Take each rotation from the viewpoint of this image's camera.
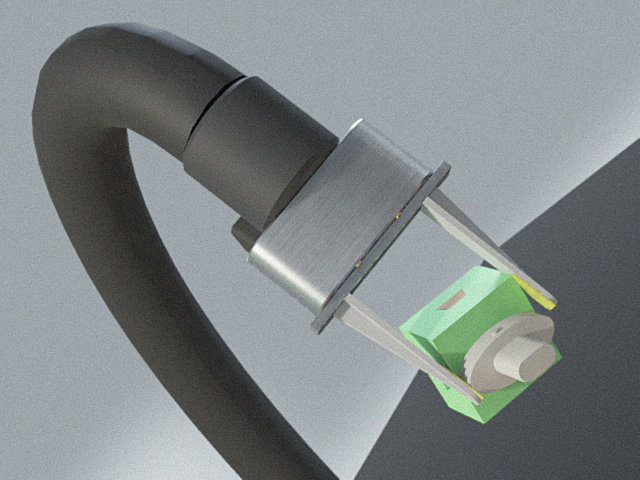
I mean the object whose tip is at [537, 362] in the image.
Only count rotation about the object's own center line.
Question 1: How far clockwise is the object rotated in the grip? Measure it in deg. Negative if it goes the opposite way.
14
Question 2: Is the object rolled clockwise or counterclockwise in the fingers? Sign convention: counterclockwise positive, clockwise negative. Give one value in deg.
-14
